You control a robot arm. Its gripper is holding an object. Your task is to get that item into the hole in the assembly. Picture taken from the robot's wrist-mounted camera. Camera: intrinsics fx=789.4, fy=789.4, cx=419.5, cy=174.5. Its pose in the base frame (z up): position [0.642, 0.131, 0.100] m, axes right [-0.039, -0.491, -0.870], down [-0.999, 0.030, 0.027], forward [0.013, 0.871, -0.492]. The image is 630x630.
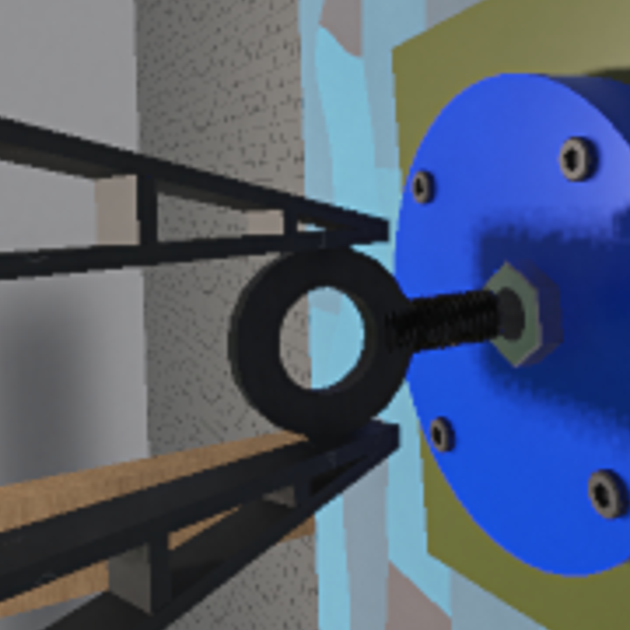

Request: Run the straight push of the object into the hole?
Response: Not yet. Tilt the object's tail end 2 degrees towards the camera, pivoting on its leading end. Move the object 5.4 mm away from the camera. Then slide it straight in.
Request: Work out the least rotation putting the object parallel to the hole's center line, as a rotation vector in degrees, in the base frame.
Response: [2, 1, 0]
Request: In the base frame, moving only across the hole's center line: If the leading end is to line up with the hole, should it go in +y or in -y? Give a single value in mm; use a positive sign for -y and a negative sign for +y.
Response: -5.2
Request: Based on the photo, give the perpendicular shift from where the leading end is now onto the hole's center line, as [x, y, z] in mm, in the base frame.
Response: [-1.5, 5.2, 0.0]
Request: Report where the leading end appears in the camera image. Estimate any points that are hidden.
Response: [490, 314]
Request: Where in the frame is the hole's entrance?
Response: [508, 314]
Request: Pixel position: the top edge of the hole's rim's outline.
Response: [504, 287]
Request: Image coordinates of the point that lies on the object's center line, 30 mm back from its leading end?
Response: [299, 342]
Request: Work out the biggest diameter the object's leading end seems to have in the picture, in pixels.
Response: 52 px
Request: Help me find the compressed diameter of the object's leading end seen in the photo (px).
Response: 27 px
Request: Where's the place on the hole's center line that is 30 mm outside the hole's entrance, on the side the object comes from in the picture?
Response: [336, 338]
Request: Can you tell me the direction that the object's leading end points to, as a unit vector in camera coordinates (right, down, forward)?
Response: [0.89, -0.04, 0.46]
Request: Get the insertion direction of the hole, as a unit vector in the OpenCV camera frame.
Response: [0.87, -0.03, 0.49]
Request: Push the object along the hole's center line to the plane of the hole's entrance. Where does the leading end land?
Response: [528, 308]
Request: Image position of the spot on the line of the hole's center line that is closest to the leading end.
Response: [471, 319]
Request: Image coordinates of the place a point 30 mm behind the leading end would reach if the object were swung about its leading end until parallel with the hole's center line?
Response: [301, 340]
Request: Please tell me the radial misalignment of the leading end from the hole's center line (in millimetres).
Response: 5.4 mm
